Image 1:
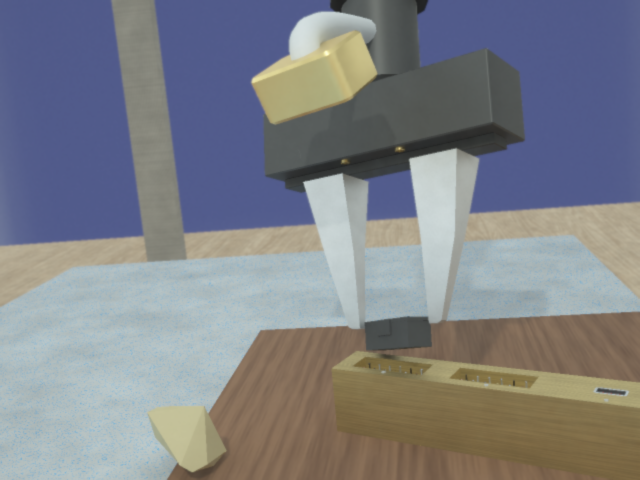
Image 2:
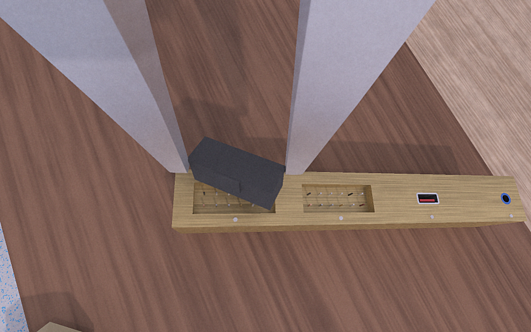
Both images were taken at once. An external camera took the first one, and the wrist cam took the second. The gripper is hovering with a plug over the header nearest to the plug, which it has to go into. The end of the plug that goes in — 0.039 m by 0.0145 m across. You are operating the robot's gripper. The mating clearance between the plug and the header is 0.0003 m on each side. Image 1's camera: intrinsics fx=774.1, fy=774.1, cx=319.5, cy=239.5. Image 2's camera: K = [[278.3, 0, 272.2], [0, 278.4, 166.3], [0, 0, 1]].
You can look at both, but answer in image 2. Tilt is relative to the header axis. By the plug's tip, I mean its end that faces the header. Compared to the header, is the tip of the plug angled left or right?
Right.
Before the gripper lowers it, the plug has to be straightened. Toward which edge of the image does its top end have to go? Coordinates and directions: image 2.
Right
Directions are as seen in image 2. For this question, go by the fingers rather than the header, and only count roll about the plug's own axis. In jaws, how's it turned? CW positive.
+24°
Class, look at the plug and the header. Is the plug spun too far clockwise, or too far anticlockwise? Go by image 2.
clockwise
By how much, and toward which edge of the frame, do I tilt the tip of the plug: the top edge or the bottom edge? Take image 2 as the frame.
19° toward the top edge
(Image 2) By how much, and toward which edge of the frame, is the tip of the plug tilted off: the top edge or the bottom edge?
19° toward the bottom edge
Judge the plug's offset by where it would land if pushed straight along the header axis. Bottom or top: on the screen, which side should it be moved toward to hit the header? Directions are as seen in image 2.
bottom
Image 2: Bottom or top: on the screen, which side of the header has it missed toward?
top
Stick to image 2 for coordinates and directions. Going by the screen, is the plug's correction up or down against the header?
The correction is down on the screen.
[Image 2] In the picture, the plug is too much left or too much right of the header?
Too much right
